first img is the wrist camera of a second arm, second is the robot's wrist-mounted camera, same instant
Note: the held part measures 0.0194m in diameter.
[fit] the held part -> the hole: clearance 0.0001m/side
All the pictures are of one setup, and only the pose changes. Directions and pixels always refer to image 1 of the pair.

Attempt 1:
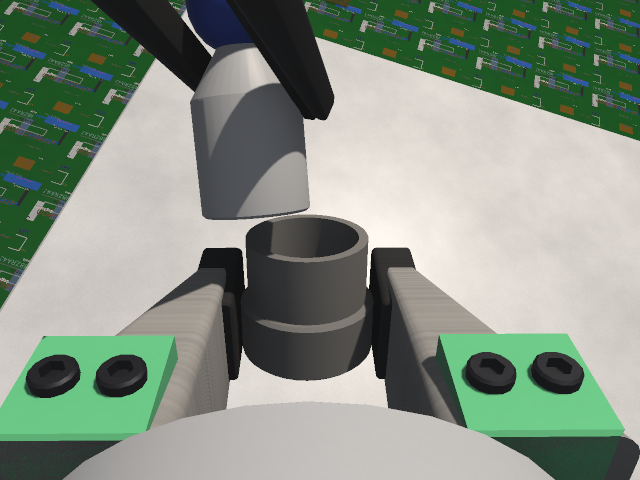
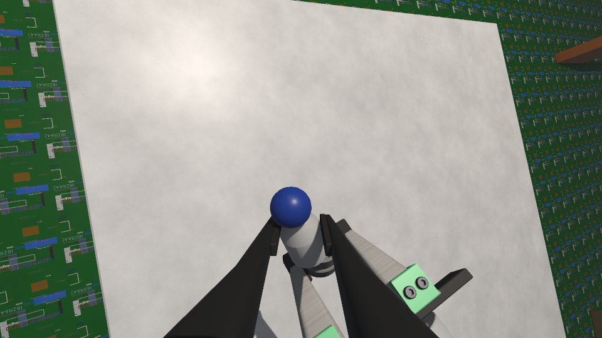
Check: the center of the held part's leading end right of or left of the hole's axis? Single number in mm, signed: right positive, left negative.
-9
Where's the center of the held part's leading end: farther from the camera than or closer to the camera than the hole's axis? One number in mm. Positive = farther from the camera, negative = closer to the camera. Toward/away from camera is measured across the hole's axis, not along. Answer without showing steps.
-2
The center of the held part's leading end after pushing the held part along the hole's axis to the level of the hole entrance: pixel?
(258, 241)
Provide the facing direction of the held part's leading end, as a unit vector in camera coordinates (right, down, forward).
[0.08, 0.99, 0.15]
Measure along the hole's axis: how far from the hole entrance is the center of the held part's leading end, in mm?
6 mm

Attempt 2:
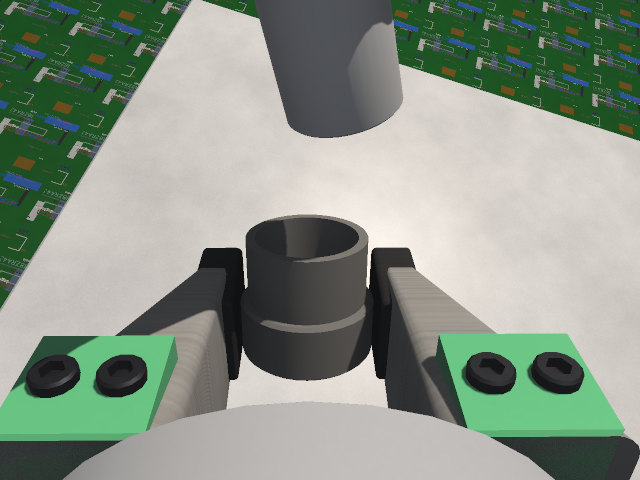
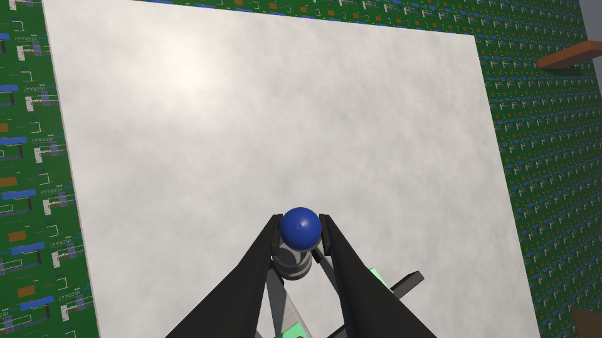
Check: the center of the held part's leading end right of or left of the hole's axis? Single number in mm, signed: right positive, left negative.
6
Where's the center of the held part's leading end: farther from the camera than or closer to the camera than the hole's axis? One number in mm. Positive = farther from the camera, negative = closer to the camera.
-4
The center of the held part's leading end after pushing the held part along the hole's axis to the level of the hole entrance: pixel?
(341, 245)
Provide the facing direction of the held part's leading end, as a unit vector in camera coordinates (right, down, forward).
[0.21, 0.76, 0.61]
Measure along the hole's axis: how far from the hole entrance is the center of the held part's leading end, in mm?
25 mm

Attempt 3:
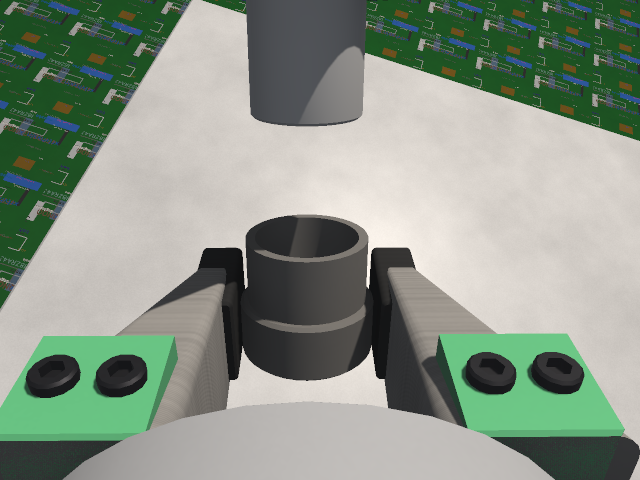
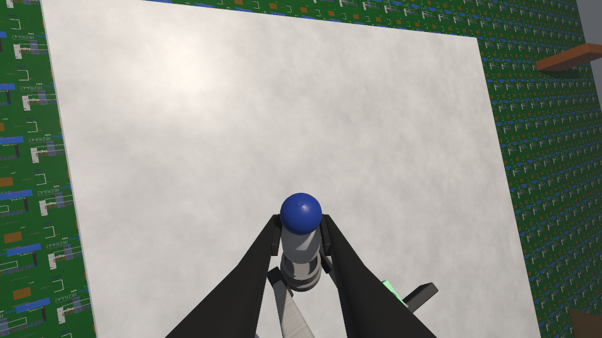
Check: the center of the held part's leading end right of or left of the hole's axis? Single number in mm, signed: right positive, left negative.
0
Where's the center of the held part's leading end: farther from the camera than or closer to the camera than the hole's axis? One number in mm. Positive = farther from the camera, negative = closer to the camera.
0
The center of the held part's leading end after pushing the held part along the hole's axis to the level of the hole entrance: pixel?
(306, 236)
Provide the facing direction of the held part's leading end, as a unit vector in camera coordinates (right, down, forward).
[0.00, 0.92, 0.40]
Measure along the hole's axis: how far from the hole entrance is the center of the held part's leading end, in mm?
23 mm

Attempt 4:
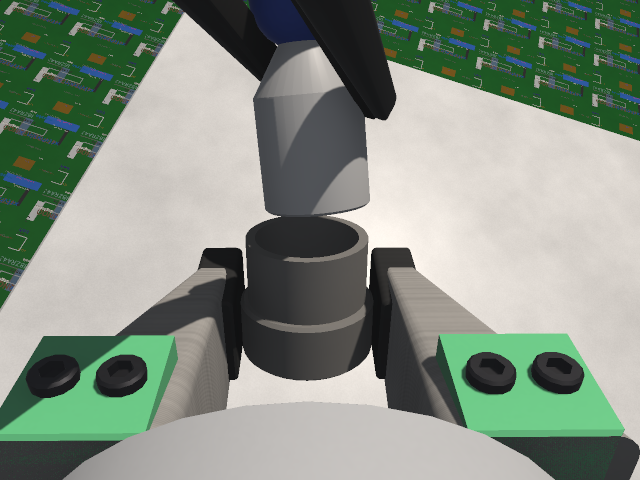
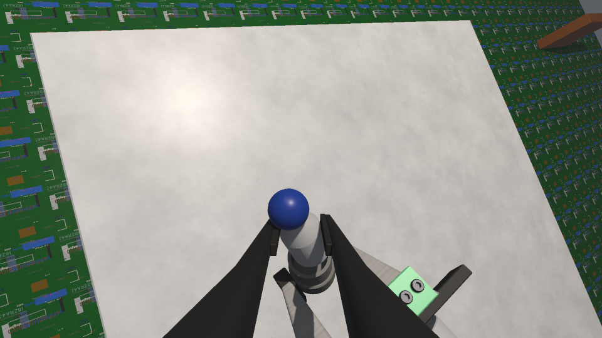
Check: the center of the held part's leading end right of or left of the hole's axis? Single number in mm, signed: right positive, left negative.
2
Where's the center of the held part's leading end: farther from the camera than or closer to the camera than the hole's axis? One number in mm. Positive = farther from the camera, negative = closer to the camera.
0
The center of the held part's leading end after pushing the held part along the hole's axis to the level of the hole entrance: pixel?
(317, 236)
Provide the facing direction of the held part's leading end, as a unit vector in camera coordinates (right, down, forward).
[0.09, 0.97, 0.24]
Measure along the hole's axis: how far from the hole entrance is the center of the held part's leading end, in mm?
6 mm

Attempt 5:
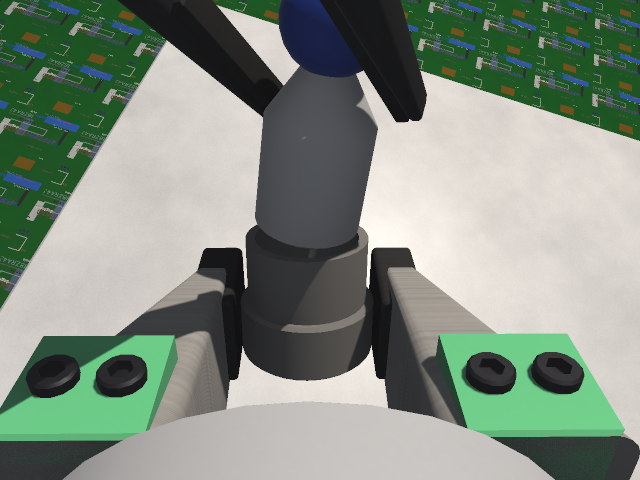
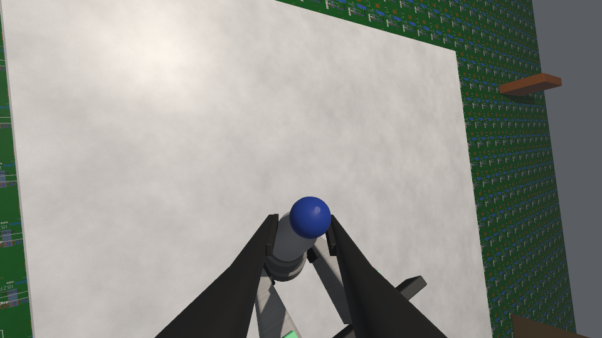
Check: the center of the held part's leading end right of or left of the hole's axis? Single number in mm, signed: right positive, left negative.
0
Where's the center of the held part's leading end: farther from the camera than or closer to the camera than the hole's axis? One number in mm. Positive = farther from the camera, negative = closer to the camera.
0
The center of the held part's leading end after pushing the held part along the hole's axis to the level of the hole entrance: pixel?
(306, 236)
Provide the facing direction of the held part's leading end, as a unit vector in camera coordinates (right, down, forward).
[-0.13, 0.84, 0.53]
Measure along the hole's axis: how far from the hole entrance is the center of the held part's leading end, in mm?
3 mm

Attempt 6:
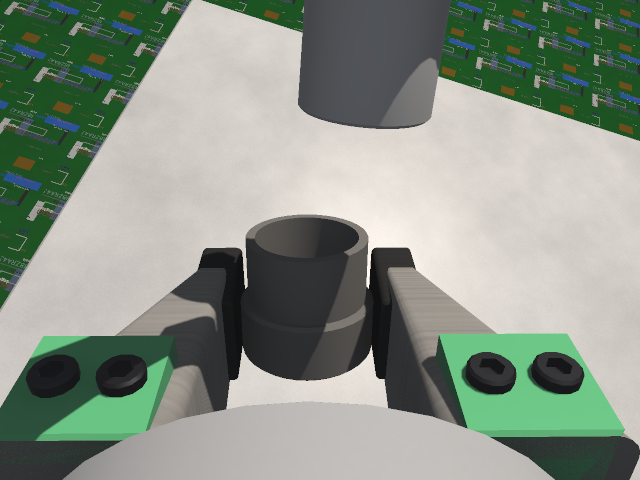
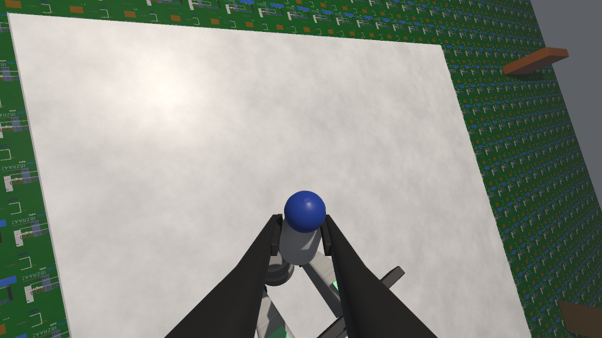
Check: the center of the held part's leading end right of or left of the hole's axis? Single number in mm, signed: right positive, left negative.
9
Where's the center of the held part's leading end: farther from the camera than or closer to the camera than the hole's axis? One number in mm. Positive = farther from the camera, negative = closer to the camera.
-16
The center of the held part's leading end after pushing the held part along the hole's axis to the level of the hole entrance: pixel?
(357, 273)
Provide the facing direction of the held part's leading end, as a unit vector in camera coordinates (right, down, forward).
[-0.08, 0.89, 0.44]
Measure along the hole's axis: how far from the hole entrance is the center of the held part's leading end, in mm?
26 mm
